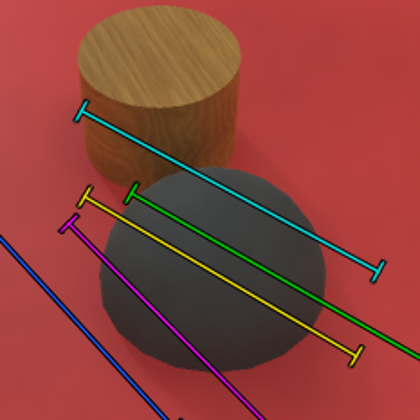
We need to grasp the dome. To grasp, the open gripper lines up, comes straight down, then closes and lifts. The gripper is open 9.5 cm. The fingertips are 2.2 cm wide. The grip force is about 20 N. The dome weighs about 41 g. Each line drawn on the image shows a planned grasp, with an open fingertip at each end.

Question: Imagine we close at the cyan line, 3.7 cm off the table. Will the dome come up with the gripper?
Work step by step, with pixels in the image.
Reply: Open fingertips: (81, 110) and (378, 271)
Way in: clear.
Between the pads: nothing. They close 0.5 cm short of it.
Answer: No
